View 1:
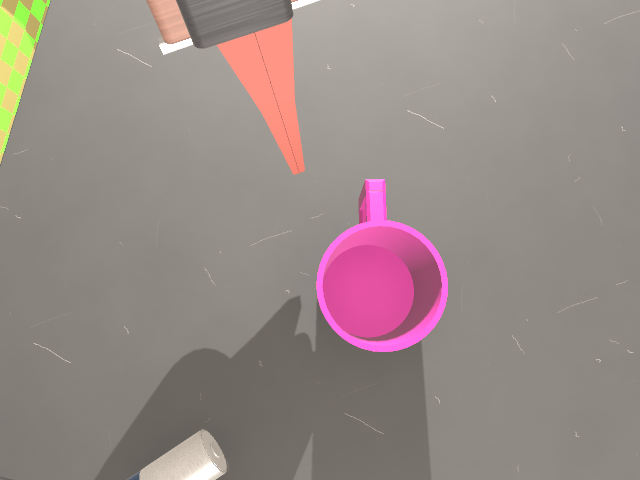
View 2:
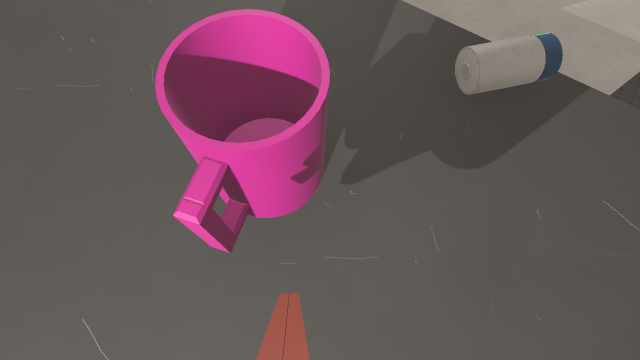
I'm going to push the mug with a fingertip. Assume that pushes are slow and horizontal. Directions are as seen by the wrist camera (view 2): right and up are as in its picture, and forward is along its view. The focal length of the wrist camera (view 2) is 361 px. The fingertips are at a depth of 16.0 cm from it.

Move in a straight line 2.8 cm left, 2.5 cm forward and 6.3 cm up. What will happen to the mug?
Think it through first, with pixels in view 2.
The push goes from (289, 296) to (239, 156).
In view 2, it goes mostly up.
The center of mass is at (255, 143). Projected to the push's height, it's at (252, 132).
The push's line passes left of the center of mass.
Pushing up, left of the center of mass, turns it clockwise.
Answer: It slides, and turns clockwise by about 10° (seen from above).
